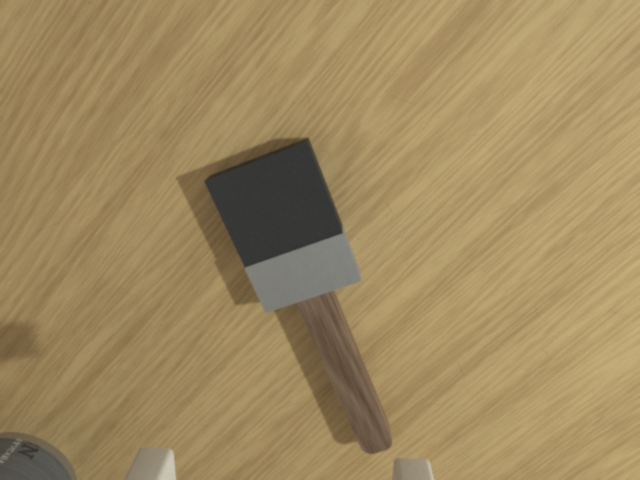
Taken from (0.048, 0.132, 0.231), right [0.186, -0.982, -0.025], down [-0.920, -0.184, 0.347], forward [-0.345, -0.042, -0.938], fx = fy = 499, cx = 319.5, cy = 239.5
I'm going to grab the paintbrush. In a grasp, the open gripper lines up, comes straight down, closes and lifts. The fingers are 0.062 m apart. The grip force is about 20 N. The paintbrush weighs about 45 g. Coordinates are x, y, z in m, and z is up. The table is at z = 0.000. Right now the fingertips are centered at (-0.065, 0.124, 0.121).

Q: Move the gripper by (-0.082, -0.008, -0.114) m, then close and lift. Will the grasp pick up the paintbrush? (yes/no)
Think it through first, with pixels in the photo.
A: Open fingertips: (238, 425) and (349, 429)
Their height above the table: 0.007 m
Way in: a finger hits the paintbrush at (360, 447).
Answer: no
